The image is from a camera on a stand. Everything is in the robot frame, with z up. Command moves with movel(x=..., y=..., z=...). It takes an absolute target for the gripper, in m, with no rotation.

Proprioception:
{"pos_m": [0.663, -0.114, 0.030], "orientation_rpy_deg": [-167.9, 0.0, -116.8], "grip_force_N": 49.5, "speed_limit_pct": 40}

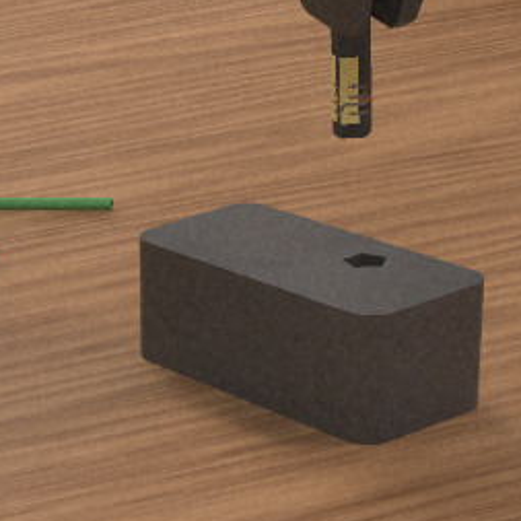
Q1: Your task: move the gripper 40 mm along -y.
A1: movel(x=0.663, y=-0.154, z=0.030)
